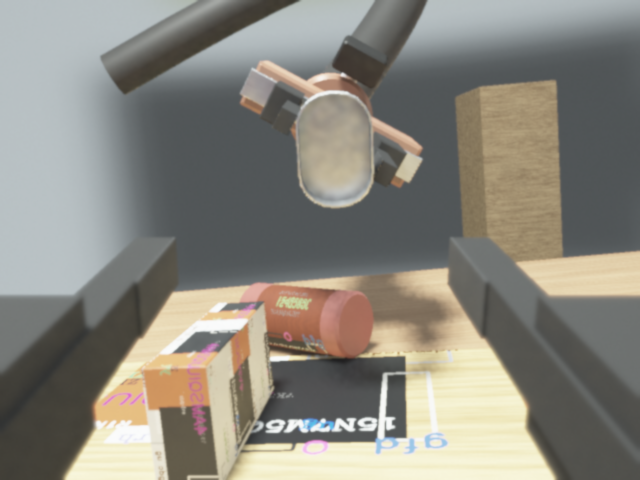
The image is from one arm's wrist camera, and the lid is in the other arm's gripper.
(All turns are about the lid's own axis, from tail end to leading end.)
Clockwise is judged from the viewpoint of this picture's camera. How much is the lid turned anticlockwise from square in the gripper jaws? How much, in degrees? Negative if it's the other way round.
31
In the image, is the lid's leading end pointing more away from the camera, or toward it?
Toward
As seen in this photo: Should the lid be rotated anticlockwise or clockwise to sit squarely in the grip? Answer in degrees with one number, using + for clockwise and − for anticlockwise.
31
